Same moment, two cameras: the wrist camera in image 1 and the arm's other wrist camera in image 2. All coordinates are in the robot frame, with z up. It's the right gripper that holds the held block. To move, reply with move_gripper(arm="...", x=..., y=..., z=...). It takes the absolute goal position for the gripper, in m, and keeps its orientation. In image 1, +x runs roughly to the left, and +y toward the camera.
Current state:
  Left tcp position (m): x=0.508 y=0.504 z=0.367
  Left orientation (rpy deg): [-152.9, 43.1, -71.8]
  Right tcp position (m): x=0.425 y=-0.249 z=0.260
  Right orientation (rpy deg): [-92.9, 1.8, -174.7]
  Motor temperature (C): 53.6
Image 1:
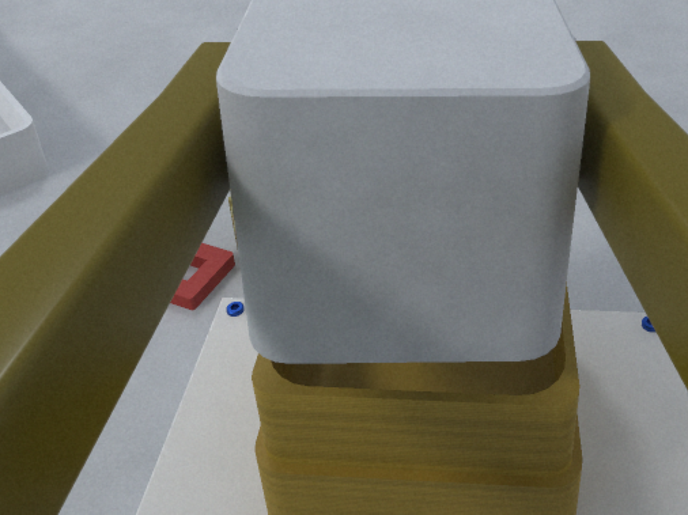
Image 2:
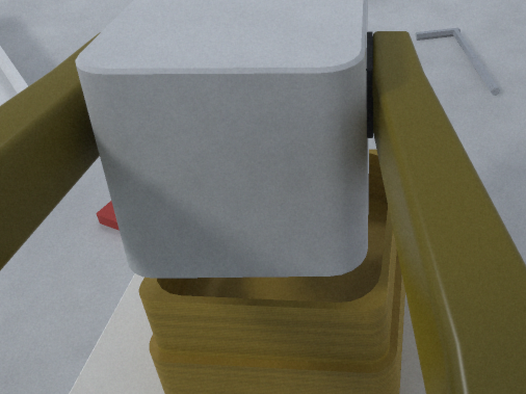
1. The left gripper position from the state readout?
x=0.508 y=0.504 z=0.367
